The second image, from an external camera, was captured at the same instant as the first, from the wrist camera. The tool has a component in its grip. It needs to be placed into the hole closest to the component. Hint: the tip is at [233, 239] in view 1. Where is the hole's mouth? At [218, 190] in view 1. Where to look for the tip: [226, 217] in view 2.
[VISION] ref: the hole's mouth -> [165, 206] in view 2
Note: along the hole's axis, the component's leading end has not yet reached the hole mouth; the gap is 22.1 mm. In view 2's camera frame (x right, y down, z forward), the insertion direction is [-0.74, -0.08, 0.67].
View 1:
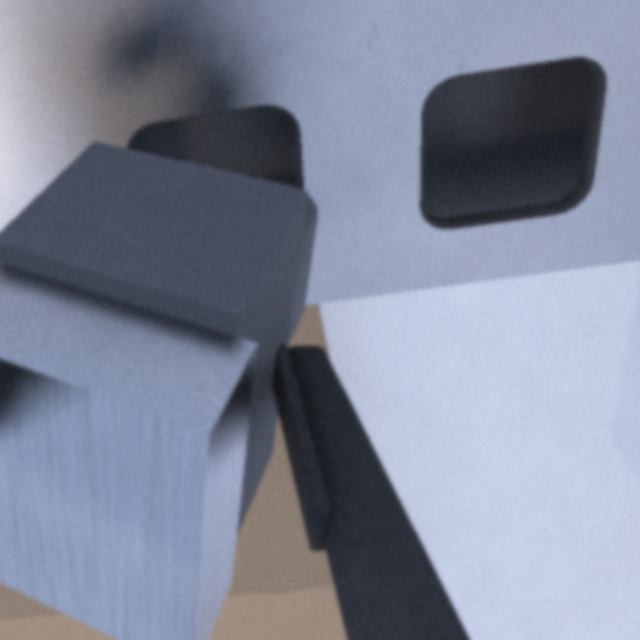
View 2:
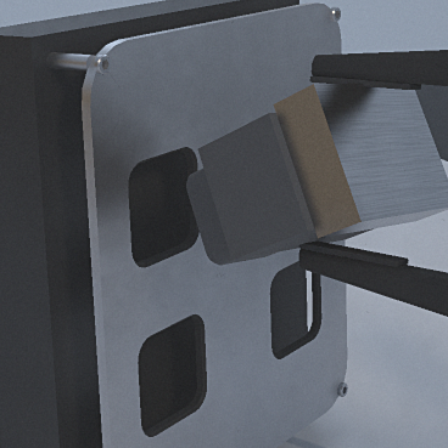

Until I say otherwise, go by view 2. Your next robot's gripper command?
Tilt the component's tail end 25 degrees down in the image and 10 degrees away from the camera, pivoting on its tip. Turn it 10 degrees counterclockwise, as seen from its tail end. Shift the component 2 mm toward the camera. Then push it straight in.
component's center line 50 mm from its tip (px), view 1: [102, 442]
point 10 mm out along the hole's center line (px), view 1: [223, 216]
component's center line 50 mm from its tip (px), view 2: [354, 161]
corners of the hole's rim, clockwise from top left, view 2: [129, 168], [194, 146], [199, 241], [134, 269]
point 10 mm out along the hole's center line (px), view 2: [190, 211]
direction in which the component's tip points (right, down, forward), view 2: [-0.63, 0.38, 0.68]
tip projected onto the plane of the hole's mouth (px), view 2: [170, 206]
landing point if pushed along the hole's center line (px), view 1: [220, 180]
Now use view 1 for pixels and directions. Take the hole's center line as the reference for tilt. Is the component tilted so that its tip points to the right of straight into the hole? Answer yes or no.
yes
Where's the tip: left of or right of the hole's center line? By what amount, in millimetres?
right, 1 mm
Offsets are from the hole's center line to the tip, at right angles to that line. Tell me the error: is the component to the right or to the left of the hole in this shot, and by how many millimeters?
To the right, 1 millimeter
